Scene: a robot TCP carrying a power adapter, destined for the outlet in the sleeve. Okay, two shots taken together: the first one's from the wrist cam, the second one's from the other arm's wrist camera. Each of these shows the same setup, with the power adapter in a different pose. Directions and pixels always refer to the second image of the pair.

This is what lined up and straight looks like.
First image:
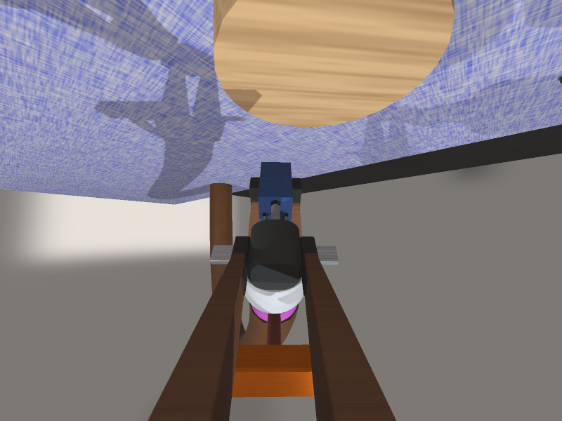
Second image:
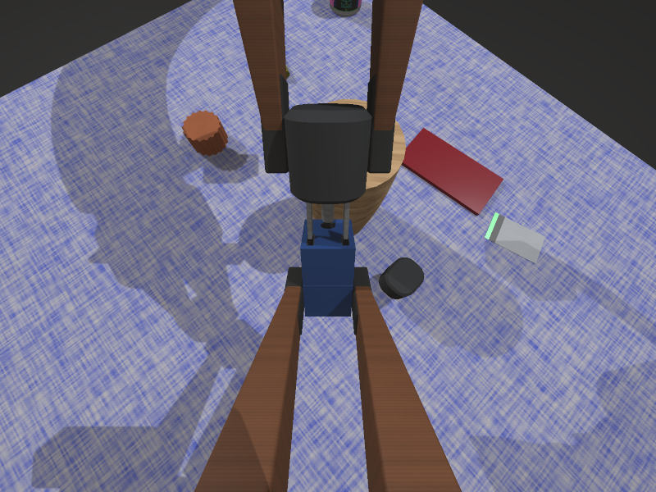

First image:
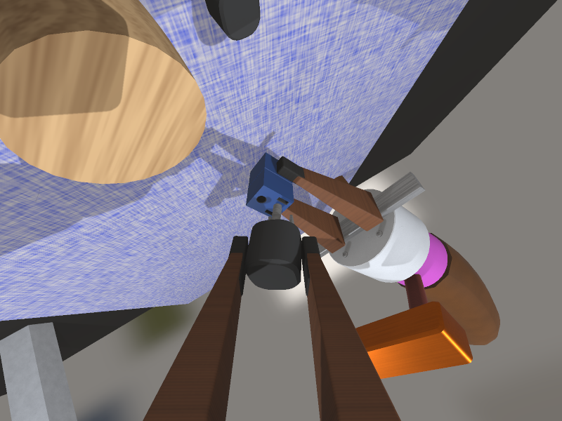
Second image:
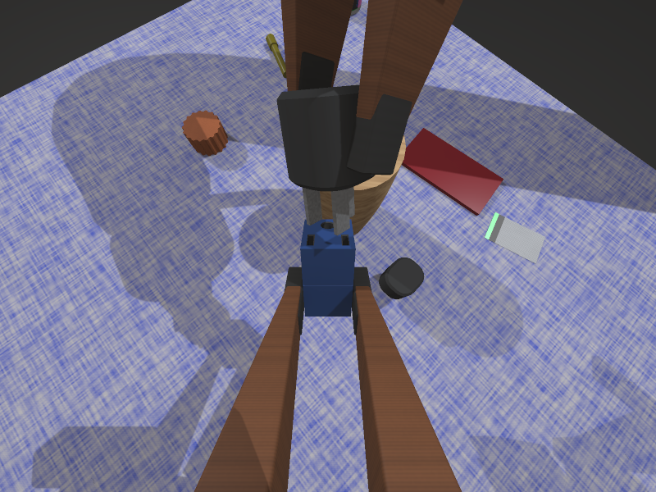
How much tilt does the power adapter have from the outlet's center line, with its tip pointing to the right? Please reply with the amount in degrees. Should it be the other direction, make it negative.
4.5
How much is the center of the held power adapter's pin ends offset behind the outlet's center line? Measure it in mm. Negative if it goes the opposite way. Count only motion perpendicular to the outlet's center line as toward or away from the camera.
-4.8
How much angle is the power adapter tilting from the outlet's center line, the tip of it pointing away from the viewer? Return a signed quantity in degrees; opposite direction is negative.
-3.0
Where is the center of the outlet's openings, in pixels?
[327, 232]
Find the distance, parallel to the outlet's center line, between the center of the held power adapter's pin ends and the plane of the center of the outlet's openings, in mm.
7.6 mm

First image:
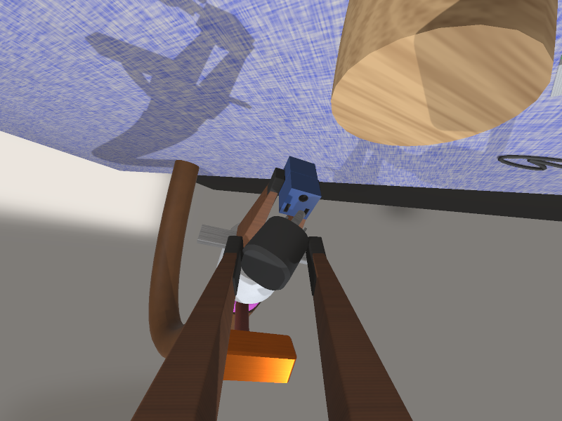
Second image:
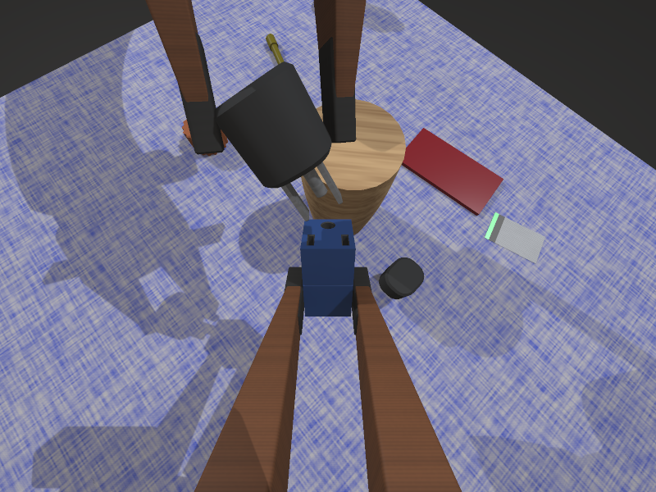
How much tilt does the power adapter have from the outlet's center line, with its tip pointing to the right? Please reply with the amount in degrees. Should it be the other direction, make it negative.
28.7
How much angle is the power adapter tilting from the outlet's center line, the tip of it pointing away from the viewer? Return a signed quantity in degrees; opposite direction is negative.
3.8
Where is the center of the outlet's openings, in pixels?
[327, 232]
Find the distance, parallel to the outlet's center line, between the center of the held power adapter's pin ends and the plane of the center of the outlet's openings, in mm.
13.0 mm

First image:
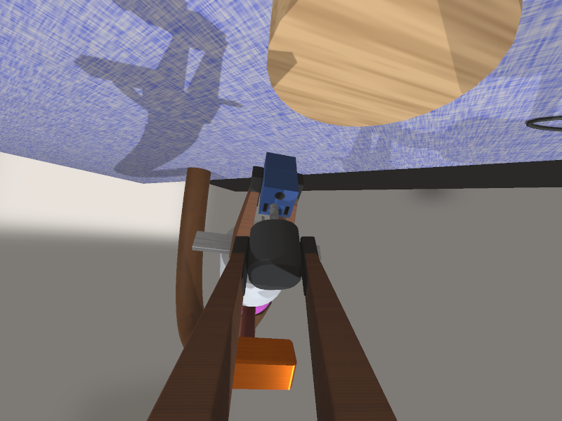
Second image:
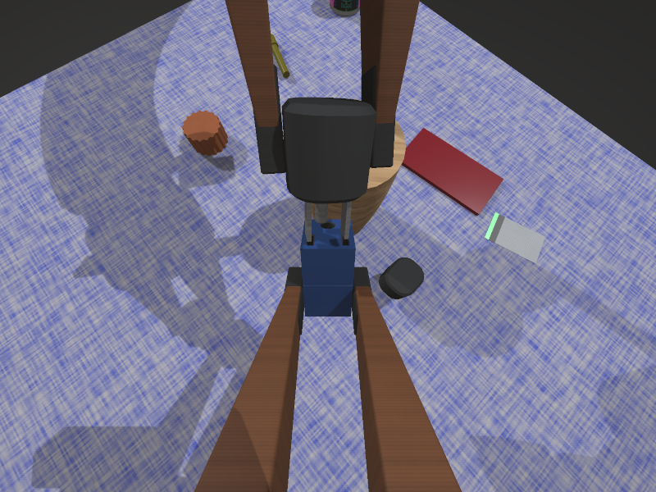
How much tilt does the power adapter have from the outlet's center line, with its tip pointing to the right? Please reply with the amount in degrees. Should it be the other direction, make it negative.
-1.9
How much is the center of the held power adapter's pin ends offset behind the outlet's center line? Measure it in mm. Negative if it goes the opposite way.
-4.2
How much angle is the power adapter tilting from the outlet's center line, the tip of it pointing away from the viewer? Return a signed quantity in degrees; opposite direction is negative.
-0.2
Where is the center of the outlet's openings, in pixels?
[327, 232]
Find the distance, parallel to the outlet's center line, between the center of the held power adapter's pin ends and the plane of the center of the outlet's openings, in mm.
4.1 mm
